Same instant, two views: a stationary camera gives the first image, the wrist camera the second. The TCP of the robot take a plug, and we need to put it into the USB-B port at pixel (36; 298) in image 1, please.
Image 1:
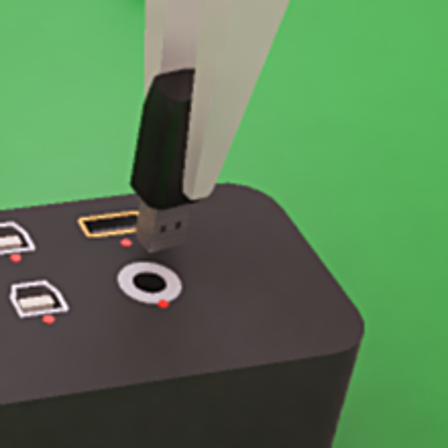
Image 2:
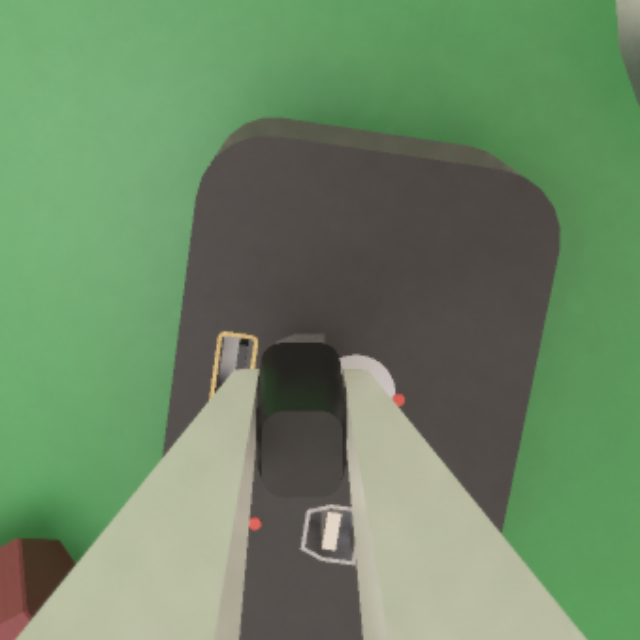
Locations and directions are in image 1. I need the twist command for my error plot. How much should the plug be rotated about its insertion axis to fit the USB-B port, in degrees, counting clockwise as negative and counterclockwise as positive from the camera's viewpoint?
-8°
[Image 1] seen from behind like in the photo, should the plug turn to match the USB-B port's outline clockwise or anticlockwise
clockwise
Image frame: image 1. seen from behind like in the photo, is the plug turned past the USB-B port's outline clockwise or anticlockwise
anticlockwise
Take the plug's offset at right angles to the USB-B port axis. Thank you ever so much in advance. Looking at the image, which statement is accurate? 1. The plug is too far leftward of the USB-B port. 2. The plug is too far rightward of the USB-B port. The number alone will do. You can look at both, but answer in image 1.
2
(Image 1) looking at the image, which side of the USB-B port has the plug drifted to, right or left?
right
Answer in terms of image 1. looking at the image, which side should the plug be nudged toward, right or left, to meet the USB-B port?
left
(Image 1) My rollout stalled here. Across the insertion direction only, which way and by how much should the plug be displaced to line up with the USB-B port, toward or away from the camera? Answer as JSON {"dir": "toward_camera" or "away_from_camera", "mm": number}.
{"dir": "toward_camera", "mm": 22}
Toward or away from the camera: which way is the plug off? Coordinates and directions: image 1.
Away from the camera
